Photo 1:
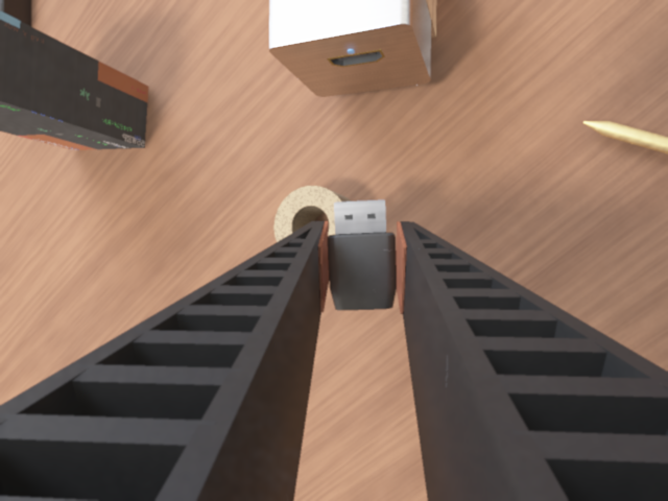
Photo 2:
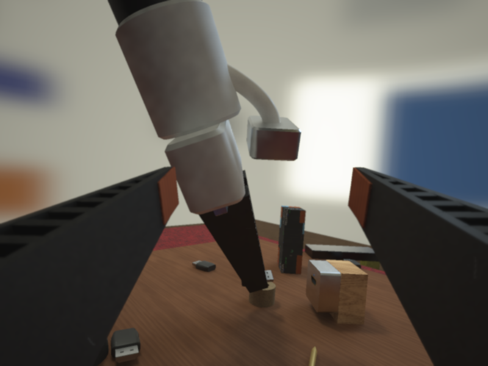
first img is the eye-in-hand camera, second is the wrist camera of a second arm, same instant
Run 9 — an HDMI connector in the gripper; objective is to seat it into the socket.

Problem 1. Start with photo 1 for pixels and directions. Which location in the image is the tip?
x=359, y=201
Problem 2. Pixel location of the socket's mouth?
x=356, y=59
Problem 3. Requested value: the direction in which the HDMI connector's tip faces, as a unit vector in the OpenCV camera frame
[-0.05, -1.00, -0.07]
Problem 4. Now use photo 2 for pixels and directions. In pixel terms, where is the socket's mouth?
x=313, y=280
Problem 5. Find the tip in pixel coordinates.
x=272, y=276
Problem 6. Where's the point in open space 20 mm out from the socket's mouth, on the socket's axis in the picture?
x=293, y=279
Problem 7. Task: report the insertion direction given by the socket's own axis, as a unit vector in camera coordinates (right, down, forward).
[1.00, 0.06, 0.06]
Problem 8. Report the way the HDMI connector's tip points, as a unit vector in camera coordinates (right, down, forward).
[1.00, -0.05, 0.08]
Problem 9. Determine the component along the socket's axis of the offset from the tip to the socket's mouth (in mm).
42
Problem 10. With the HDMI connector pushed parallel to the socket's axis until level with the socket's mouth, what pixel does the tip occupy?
x=314, y=278
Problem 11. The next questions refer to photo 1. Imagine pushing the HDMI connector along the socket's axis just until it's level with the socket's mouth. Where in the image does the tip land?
x=360, y=53
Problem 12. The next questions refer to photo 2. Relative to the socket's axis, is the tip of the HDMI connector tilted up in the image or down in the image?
up
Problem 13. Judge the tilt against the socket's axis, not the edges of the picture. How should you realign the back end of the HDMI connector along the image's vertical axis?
Tilt it up
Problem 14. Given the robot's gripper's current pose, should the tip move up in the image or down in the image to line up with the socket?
down
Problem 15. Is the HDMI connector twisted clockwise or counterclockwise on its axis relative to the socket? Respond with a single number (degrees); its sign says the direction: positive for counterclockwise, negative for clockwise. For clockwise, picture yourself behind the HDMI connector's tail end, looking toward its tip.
-17
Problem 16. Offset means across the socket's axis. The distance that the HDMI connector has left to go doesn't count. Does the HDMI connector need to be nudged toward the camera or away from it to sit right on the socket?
Away from it
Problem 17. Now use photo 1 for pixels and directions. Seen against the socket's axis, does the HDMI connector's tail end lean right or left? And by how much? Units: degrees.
3 degrees right
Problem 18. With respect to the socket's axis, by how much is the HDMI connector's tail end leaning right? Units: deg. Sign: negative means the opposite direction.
3
